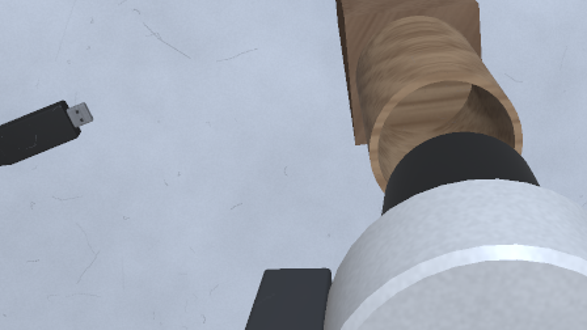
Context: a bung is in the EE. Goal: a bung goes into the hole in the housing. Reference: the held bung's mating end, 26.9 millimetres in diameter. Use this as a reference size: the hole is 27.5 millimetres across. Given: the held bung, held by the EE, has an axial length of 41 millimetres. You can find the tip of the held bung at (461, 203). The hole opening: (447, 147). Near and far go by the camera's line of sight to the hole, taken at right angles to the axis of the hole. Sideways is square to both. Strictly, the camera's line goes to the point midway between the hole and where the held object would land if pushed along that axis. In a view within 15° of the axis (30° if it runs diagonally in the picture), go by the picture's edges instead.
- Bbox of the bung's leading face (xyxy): [383, 131, 538, 272]
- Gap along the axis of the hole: 31.6 mm
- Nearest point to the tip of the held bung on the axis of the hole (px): (483, 231)
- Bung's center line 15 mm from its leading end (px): (471, 262)
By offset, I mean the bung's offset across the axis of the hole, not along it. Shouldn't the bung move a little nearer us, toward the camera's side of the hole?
No
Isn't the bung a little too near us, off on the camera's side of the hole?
Yes
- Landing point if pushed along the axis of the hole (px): (429, 123)
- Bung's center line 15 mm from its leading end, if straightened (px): (483, 258)
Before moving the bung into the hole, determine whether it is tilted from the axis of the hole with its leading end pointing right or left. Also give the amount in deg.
6° right
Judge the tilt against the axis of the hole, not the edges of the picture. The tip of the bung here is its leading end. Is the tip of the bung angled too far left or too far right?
Too far right
